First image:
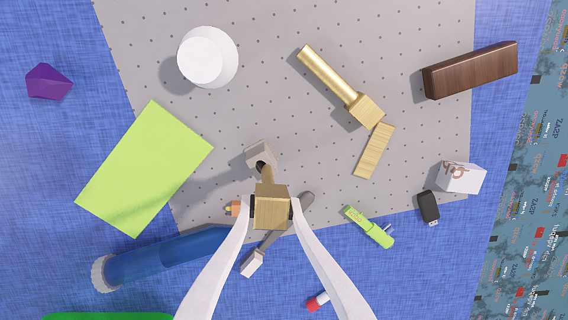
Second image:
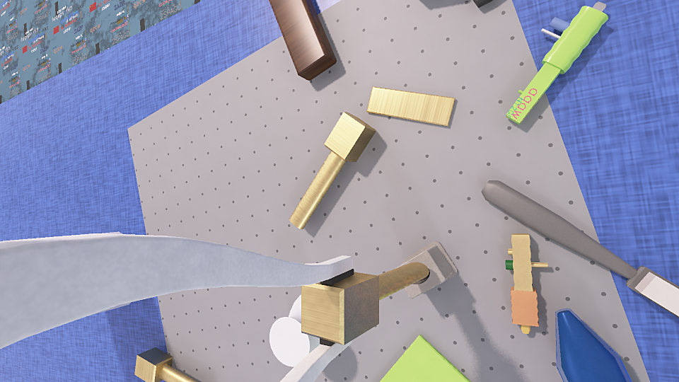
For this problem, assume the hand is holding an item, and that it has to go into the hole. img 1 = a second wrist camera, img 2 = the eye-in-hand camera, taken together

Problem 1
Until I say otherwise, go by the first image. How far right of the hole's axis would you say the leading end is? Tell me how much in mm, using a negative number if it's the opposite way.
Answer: 3

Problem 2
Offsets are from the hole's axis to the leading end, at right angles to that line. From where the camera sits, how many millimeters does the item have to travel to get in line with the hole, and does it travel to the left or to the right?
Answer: 3 mm, to the left

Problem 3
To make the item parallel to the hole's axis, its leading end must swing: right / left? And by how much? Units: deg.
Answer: Right, 1 deg

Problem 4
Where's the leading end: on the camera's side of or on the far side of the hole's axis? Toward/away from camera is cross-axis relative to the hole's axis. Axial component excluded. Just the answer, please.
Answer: Far side

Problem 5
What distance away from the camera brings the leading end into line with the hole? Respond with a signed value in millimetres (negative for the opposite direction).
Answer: -1

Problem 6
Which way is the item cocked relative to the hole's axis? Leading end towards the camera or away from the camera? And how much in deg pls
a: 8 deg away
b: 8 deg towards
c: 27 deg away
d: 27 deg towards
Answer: a

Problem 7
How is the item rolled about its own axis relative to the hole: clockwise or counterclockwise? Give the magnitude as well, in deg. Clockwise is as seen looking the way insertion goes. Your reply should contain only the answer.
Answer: Clockwise, 34 deg

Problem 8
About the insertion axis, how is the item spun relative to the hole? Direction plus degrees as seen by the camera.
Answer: CW 34°
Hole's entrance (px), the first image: [262, 167]
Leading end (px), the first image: [266, 171]
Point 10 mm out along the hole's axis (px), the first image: [262, 173]
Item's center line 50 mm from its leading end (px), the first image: [269, 195]
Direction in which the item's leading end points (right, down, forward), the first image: [-0.08, -0.23, 0.97]
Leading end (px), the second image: [417, 270]
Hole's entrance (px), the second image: [418, 275]
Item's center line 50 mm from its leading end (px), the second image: [364, 293]
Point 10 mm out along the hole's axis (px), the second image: [413, 279]
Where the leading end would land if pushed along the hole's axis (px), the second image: [420, 268]
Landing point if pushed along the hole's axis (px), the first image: [266, 168]

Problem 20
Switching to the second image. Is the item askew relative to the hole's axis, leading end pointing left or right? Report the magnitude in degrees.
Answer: Right, 8 deg
